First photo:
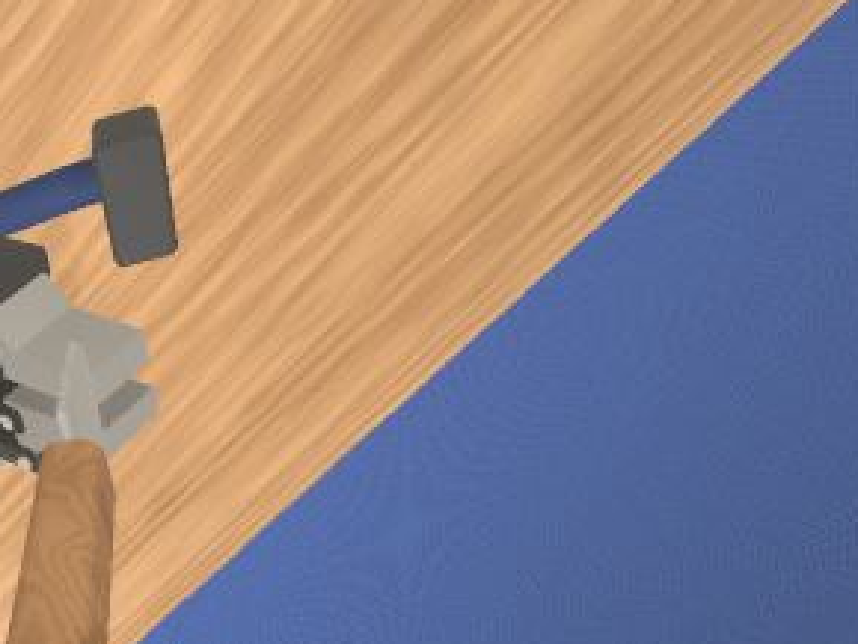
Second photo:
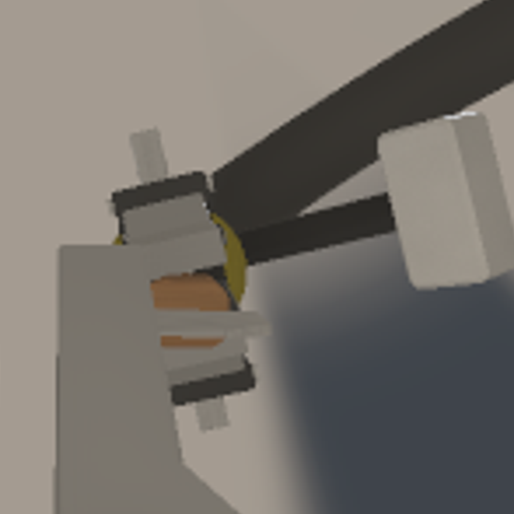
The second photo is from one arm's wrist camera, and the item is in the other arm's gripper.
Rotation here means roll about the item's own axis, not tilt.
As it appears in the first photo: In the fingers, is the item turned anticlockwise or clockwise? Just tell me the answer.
anticlockwise
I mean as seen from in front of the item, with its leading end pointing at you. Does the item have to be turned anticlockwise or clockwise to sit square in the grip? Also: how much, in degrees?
anticlockwise, 13.8°
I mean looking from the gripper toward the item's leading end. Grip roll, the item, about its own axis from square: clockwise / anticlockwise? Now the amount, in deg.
anticlockwise, 13.8°
